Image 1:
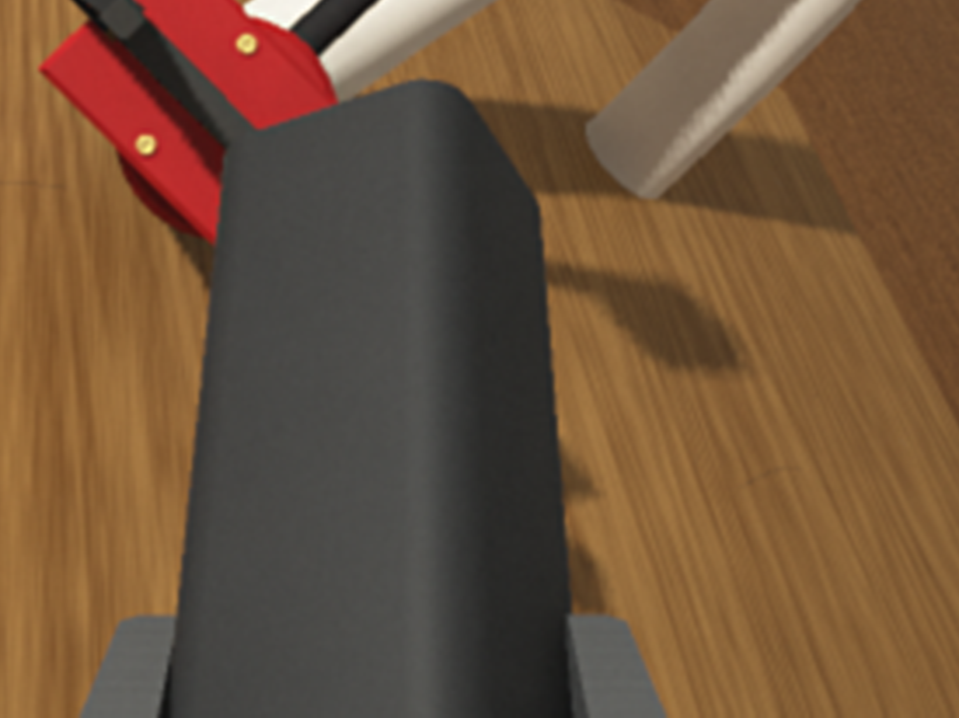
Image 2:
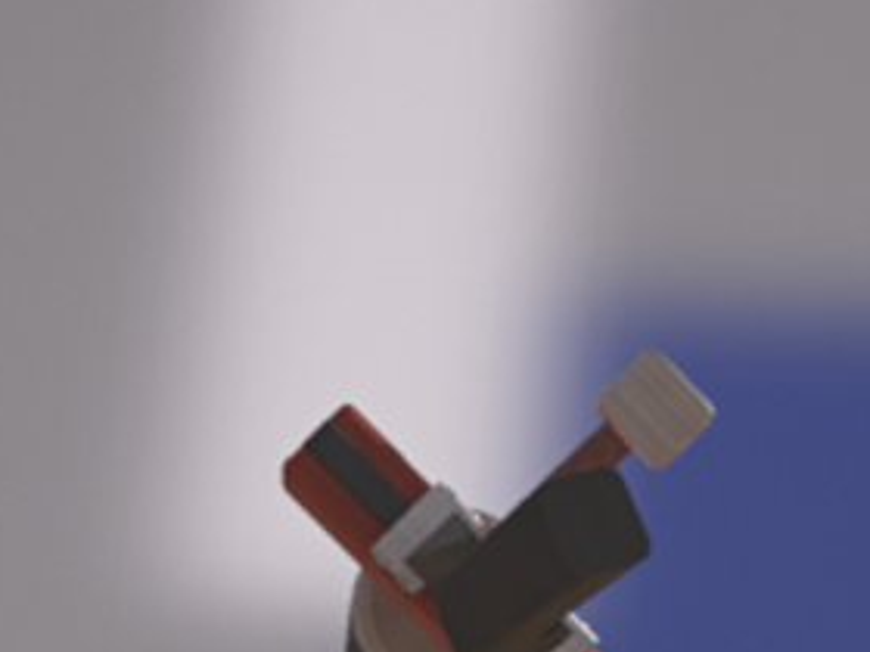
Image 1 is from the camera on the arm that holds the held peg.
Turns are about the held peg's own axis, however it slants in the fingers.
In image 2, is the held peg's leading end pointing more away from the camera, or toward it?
toward
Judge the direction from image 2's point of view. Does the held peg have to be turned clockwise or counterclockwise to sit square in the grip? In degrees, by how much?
counterclockwise, 26°
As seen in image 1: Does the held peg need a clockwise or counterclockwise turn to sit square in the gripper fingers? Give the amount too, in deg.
clockwise, 26°
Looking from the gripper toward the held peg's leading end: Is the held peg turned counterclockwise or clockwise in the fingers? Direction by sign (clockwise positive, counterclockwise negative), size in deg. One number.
-26
